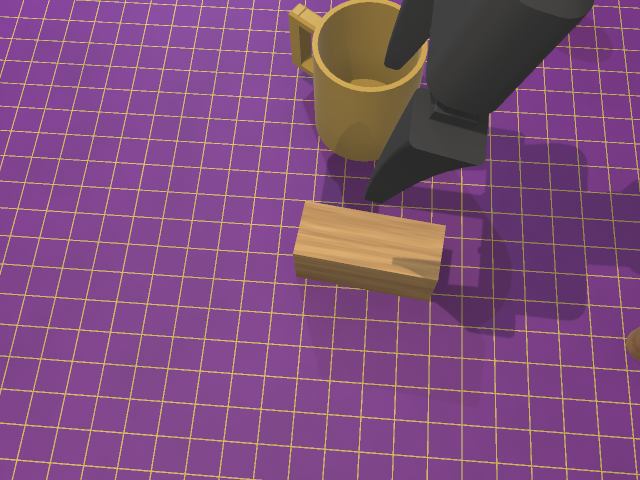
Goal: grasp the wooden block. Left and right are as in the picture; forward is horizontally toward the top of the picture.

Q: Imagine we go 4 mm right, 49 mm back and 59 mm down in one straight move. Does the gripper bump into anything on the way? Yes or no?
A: No
